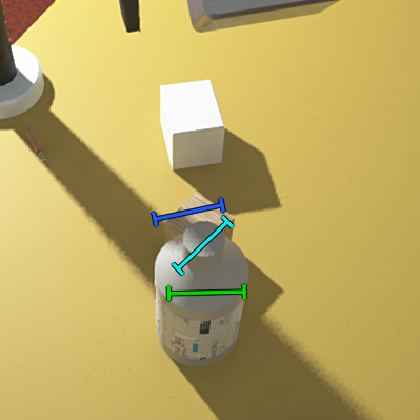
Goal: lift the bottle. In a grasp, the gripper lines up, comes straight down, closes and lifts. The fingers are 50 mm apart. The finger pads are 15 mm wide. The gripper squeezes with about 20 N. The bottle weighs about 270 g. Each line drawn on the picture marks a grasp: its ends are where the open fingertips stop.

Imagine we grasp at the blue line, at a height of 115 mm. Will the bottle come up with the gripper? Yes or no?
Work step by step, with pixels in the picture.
Open fingertips: (154, 219) and (222, 205)
Way in: clear.
Between the pads: nothing. They close 16 mm short of it.
Answer: No
